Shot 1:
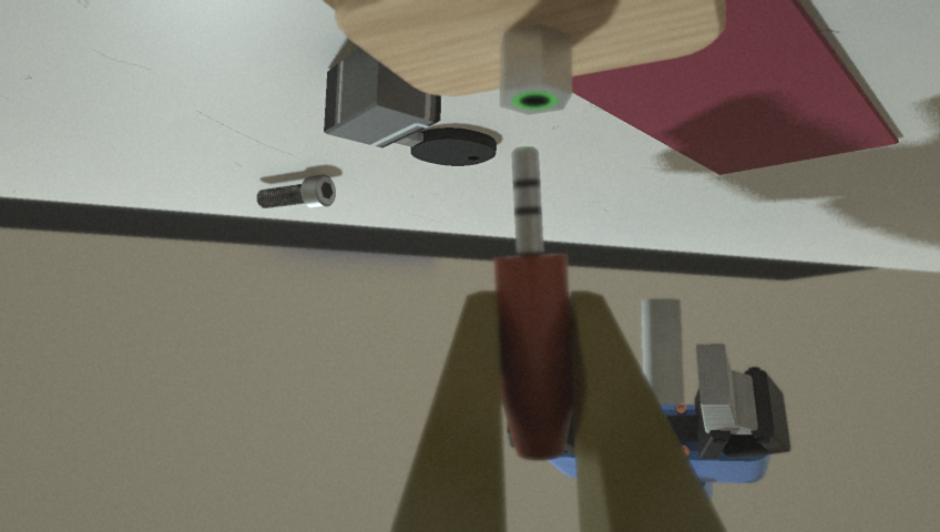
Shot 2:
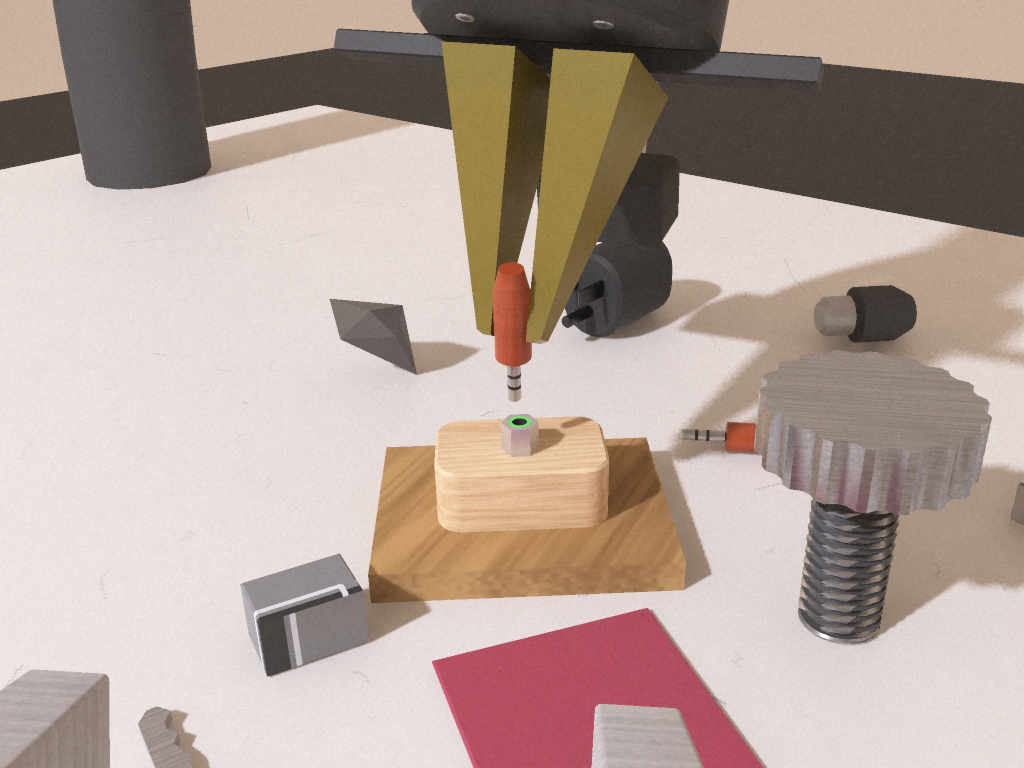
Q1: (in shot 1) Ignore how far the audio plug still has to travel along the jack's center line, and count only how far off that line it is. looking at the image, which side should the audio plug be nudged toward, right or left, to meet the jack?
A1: right
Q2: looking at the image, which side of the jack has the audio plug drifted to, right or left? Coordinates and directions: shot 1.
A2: left
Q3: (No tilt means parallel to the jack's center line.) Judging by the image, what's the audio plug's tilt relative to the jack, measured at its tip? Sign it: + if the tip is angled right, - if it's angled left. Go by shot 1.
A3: -3°
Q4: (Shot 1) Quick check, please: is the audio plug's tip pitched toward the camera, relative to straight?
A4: Yes
